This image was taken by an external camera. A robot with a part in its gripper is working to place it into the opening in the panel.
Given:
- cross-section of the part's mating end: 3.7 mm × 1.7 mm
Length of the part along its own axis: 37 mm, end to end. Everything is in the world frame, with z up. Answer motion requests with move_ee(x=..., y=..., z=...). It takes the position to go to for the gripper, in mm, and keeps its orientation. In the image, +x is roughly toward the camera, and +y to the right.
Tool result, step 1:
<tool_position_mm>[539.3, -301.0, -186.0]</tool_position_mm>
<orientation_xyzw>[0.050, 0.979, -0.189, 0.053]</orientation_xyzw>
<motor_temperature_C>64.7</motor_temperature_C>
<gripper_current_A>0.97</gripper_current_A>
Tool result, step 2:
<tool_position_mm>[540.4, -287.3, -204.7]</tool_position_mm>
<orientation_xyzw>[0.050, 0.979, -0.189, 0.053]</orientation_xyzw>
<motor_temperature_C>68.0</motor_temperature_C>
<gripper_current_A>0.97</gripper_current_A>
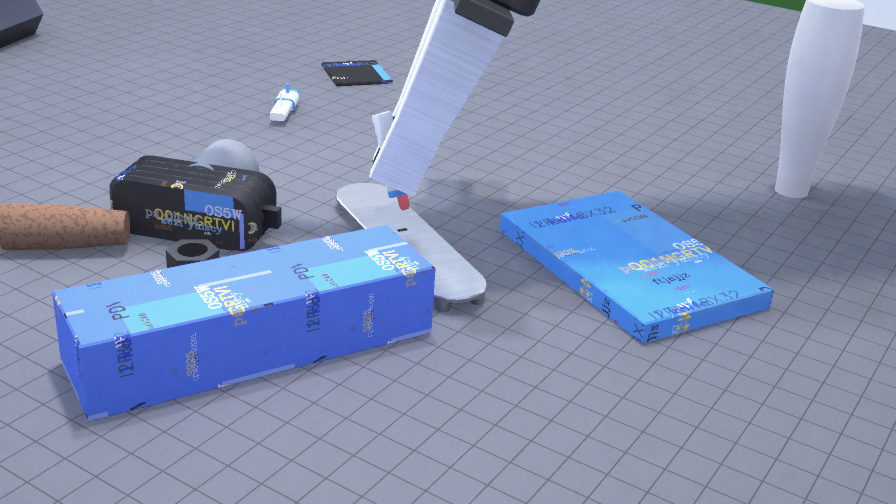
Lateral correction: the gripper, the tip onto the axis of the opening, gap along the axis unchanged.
move_ee(x=541.5, y=-288.2, z=-204.7)

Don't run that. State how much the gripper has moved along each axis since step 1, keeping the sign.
[1.1, 13.7, -18.7]

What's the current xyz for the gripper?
[540.4, -287.3, -204.7]
